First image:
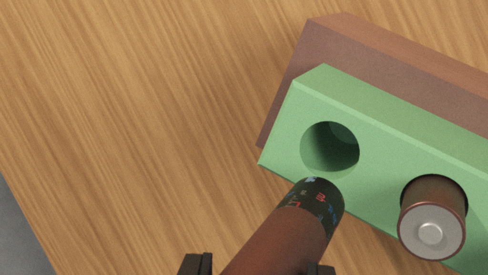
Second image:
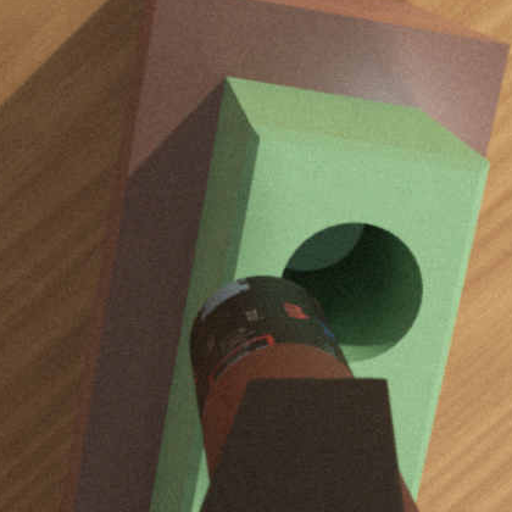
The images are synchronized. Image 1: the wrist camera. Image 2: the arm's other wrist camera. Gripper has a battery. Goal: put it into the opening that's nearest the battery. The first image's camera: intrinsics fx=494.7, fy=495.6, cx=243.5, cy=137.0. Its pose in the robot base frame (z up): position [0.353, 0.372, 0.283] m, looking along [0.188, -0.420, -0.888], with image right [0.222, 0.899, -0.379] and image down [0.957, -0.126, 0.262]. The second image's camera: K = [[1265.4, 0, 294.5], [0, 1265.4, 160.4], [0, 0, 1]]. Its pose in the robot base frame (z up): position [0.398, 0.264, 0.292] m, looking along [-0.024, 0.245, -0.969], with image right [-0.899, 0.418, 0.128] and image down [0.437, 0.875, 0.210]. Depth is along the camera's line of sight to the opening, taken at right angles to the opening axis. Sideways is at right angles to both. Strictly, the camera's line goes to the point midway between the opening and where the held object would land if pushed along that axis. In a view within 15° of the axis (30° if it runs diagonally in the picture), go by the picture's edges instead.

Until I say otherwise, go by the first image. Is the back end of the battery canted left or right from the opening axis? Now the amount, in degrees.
0°

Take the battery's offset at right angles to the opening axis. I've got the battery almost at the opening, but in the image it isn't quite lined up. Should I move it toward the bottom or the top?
top

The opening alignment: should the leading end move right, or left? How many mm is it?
right, 0.6 mm

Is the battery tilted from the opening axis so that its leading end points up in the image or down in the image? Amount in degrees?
0°
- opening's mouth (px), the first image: [328, 150]
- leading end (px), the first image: [316, 202]
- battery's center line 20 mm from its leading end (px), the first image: [299, 228]
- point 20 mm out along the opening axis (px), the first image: [313, 169]
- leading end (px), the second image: [259, 342]
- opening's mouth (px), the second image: [351, 293]
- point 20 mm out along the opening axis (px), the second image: [378, 343]
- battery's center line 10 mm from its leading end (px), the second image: [268, 370]
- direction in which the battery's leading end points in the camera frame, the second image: [-0.14, -0.21, 0.97]
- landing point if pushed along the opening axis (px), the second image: [251, 312]
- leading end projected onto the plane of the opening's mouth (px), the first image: [325, 189]
